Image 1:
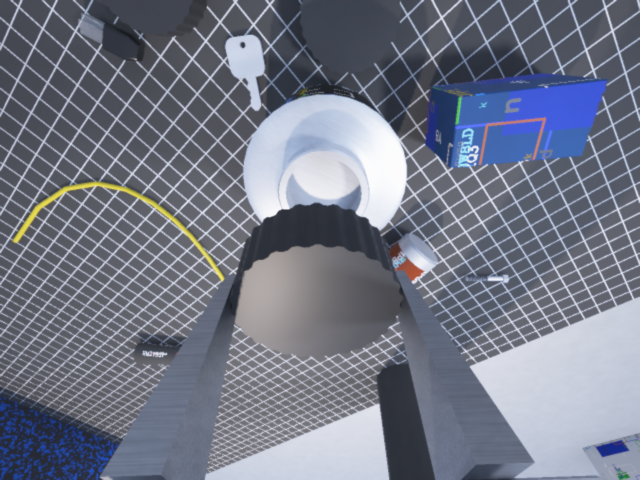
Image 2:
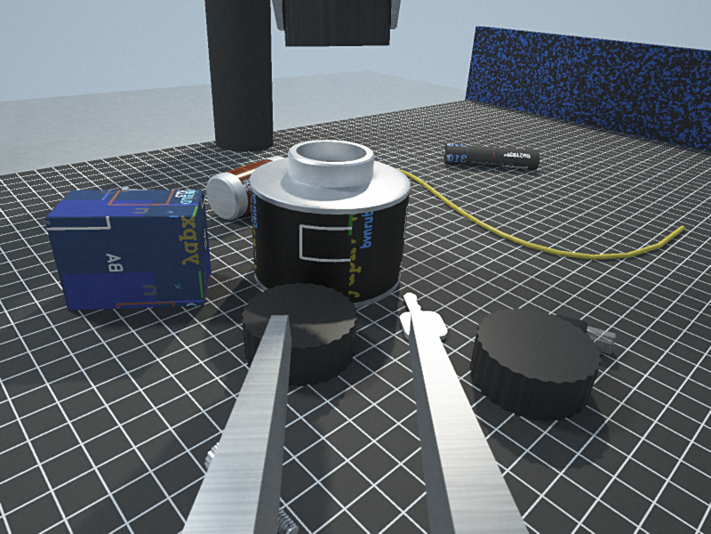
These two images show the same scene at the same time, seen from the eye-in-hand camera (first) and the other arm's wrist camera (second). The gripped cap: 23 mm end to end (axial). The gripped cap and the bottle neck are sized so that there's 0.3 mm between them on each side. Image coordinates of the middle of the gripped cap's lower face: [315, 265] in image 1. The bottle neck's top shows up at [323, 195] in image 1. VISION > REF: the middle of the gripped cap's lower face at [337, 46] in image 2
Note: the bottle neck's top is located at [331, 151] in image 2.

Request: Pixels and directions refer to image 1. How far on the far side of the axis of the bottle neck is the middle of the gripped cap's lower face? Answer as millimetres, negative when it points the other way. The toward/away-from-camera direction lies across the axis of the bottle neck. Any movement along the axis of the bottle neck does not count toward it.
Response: 5

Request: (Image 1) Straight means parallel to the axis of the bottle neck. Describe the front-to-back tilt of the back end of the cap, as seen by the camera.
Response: Leaning away from the camera

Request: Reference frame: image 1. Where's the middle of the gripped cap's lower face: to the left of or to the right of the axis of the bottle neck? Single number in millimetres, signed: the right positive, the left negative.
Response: -1

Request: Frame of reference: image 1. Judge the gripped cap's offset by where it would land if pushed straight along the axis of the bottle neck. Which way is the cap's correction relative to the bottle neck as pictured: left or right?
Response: Right
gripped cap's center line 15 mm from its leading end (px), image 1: [316, 292]
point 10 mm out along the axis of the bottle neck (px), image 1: [323, 203]
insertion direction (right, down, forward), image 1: [0.03, -0.53, 0.85]
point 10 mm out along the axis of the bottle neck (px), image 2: [332, 135]
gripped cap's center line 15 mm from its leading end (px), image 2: [337, 17]
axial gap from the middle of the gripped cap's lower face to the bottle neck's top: 60 mm
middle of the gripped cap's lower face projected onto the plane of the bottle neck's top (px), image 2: [334, 149]
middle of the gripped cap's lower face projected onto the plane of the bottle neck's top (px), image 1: [320, 203]
